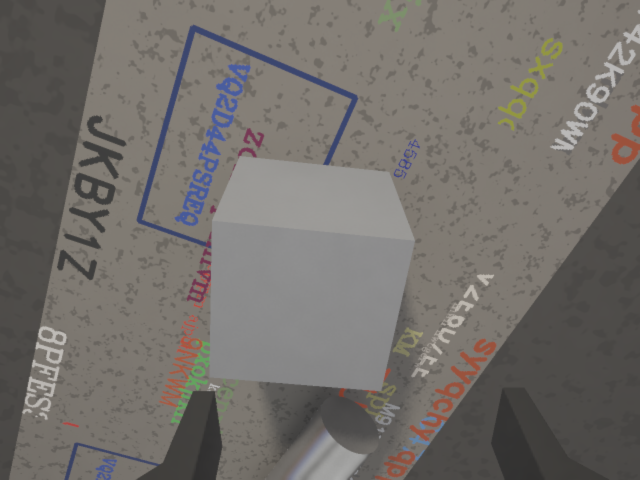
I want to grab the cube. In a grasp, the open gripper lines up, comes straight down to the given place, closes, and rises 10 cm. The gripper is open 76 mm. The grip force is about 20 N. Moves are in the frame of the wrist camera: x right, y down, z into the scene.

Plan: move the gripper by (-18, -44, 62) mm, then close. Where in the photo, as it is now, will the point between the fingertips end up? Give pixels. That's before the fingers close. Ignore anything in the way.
(300, 251)

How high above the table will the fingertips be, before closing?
24 mm

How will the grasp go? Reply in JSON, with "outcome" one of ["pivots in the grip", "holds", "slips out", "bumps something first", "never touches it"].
{"outcome": "holds"}
